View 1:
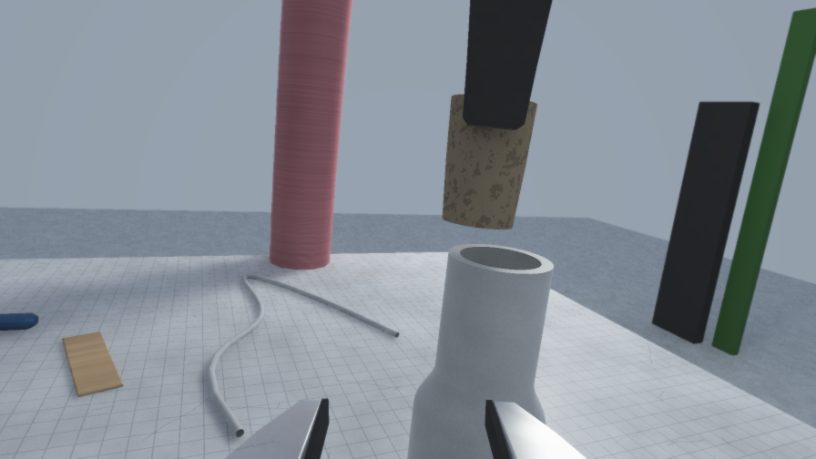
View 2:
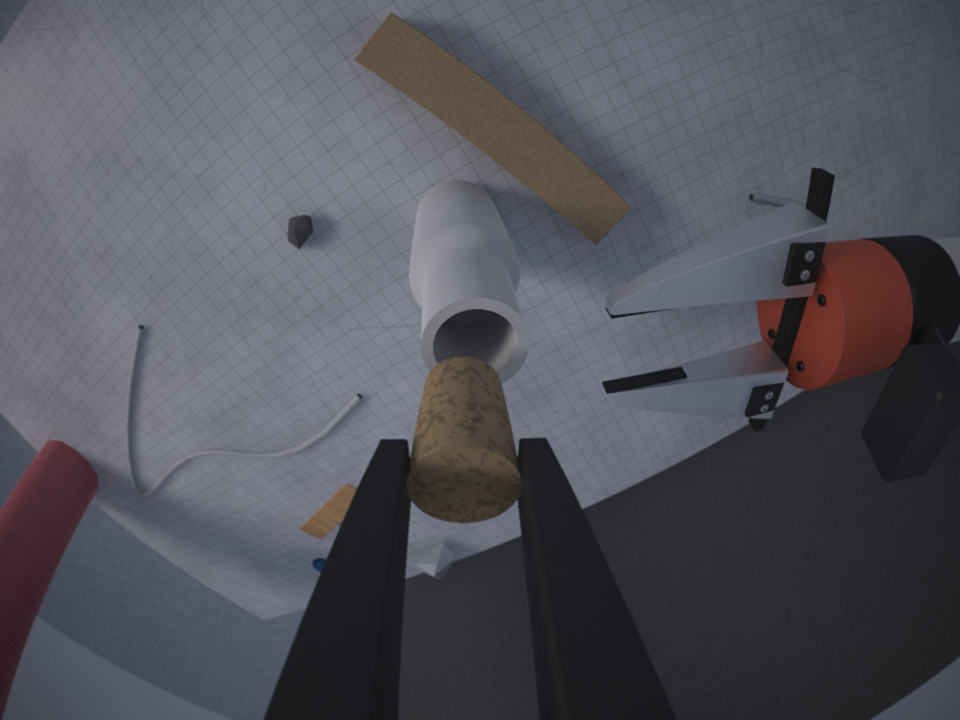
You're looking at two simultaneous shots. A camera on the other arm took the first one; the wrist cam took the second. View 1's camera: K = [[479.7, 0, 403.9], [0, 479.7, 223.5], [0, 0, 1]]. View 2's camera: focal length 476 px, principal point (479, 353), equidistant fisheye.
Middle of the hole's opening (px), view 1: (500, 257)
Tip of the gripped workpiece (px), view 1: (477, 222)
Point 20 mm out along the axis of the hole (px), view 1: (509, 192)
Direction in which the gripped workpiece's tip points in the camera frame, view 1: [-0.11, 0.98, 0.15]
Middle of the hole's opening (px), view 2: (475, 347)
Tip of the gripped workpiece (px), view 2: (463, 389)
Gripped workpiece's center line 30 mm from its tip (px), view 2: (463, 465)
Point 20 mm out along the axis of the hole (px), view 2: (481, 388)
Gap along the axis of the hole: 9.1 mm
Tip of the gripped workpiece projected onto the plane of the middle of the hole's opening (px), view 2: (461, 370)
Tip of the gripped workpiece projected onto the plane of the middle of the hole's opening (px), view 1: (473, 250)
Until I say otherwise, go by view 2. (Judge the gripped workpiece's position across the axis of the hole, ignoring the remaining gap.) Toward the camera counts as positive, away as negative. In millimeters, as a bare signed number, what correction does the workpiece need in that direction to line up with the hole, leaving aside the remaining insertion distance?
7.8
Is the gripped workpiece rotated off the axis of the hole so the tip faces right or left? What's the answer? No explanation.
Right
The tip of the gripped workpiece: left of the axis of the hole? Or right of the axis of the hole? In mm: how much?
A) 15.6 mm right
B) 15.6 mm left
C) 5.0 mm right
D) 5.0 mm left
D
